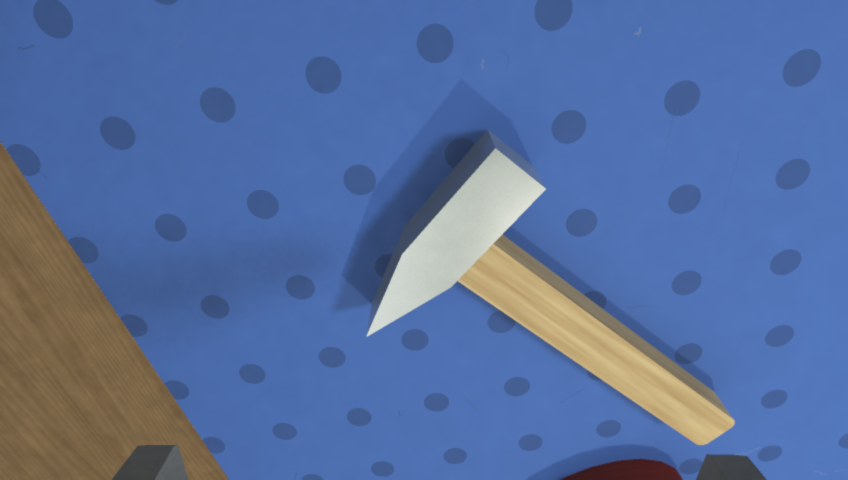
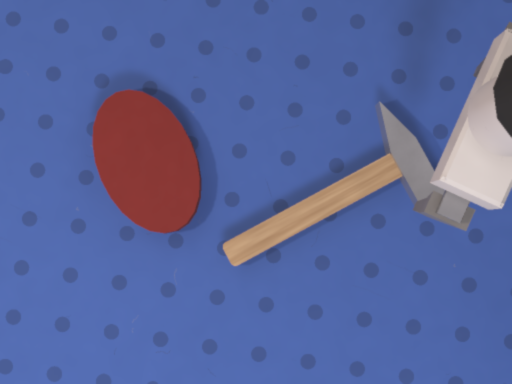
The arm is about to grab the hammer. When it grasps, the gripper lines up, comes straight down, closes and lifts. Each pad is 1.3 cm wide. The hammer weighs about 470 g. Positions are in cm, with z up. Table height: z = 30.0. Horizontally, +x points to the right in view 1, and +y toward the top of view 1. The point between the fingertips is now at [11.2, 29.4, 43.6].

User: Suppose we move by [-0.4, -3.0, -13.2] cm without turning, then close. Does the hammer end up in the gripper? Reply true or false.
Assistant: false

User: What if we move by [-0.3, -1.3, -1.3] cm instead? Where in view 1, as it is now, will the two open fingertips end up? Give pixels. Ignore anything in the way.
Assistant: [208, 450] and [648, 458]

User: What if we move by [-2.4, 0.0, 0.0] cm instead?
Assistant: [67, 463] and [583, 471]

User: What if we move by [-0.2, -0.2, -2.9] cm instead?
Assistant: [226, 371] and [635, 379]

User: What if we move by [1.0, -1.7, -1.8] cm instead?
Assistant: [269, 446] and [686, 453]

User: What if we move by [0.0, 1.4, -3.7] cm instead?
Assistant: [233, 301] and [642, 309]

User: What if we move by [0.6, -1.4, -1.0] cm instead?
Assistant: [241, 469] and [689, 476]
